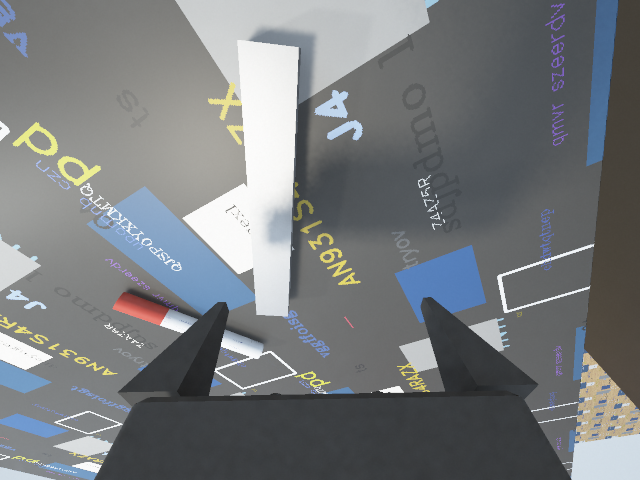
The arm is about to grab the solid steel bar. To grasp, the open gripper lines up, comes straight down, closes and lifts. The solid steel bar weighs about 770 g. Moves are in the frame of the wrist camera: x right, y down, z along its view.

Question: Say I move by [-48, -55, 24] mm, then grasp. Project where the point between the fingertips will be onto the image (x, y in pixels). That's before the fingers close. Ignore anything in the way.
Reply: [249, 211]

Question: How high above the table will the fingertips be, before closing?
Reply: 15 mm

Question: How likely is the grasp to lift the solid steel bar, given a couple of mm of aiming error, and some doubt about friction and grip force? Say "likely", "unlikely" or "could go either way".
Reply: likely
